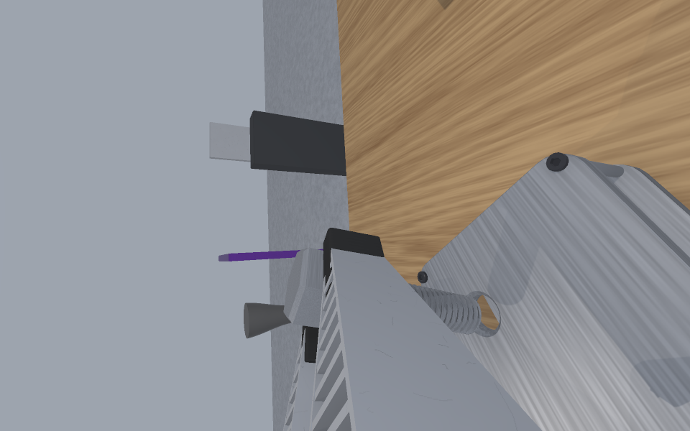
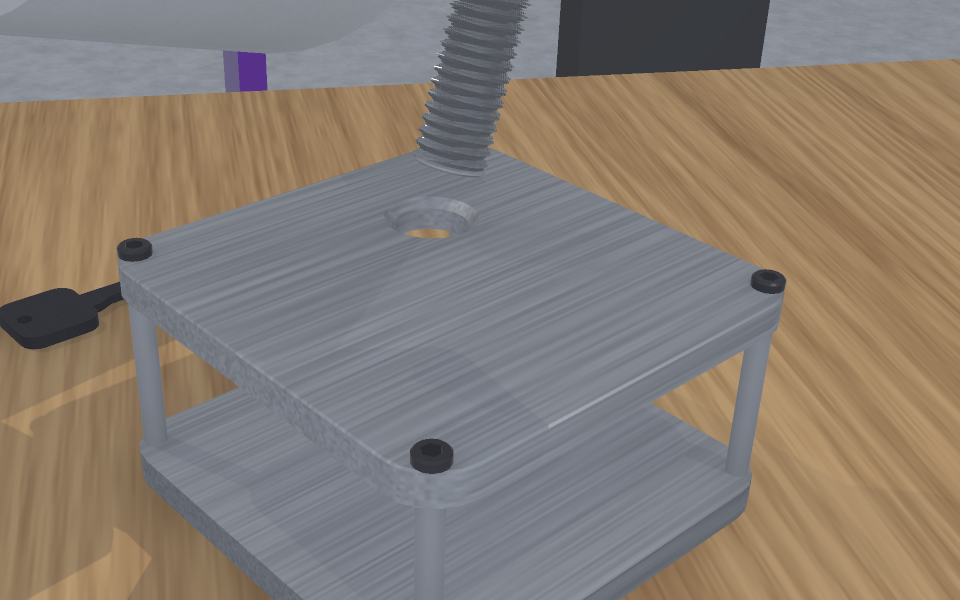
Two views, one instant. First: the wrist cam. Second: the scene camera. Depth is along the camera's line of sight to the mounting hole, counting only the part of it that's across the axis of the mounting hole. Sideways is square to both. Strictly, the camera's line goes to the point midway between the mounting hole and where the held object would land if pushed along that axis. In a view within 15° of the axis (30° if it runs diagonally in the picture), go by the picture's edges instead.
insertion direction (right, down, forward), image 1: [0.88, 0.00, 0.47]
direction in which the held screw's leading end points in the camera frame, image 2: [-0.26, 0.92, 0.30]
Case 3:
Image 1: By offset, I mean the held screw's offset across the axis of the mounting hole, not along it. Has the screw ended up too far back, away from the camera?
No
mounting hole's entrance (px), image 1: [480, 313]
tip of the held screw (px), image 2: [448, 165]
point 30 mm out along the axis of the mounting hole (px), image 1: [431, 324]
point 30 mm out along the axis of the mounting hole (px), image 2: [434, 83]
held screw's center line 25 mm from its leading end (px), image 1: [417, 305]
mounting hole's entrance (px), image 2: [431, 216]
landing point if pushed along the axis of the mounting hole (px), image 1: [490, 310]
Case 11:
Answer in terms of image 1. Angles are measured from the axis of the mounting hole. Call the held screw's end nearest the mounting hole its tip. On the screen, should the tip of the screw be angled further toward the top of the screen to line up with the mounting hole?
Yes
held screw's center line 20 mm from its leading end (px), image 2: [472, 71]
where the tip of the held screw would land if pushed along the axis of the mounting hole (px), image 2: [446, 227]
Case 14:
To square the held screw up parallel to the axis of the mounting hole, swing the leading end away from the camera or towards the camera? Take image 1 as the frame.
away
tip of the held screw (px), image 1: [468, 315]
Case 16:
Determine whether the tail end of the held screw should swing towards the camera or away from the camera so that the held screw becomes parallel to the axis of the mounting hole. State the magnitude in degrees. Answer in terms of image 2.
11.4 degrees towards
